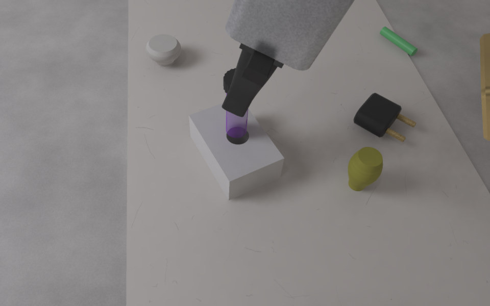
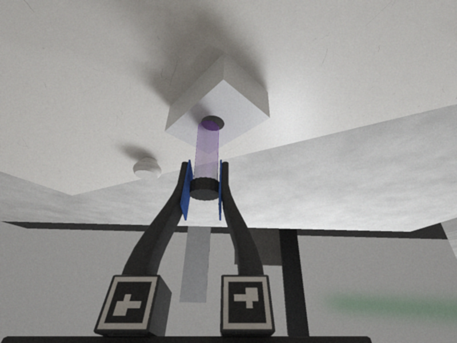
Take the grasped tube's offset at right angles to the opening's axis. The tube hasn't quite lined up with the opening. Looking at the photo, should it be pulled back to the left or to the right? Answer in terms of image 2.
It should be pulled back to the right.

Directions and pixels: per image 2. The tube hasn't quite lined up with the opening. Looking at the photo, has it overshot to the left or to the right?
It has overshot to the left.

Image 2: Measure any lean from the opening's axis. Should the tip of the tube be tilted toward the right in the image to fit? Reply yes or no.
yes

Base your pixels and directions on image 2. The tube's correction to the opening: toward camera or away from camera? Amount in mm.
Toward camera, 2.4 mm.
